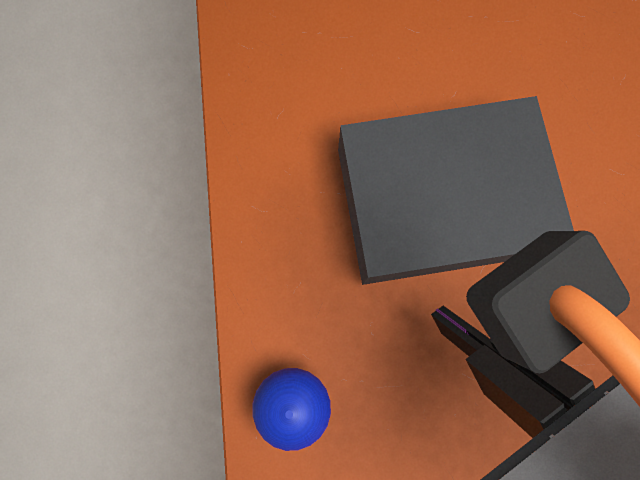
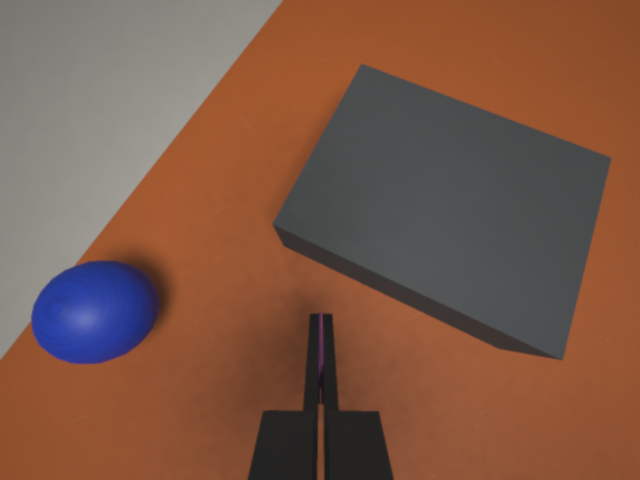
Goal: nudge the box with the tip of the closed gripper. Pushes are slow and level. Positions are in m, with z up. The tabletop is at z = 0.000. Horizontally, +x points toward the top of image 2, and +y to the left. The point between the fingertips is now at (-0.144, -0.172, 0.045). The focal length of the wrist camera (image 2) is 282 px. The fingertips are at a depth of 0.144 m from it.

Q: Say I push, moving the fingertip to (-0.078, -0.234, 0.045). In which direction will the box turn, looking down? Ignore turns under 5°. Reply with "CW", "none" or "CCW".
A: none
